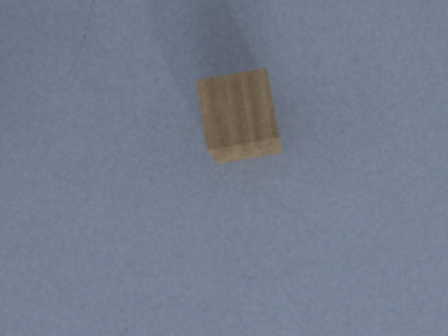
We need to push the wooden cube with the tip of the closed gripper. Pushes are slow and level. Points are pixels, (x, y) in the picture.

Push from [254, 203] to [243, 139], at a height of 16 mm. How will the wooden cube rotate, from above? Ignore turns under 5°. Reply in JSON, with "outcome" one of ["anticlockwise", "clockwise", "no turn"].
{"outcome": "no turn"}

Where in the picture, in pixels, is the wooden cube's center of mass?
[241, 118]
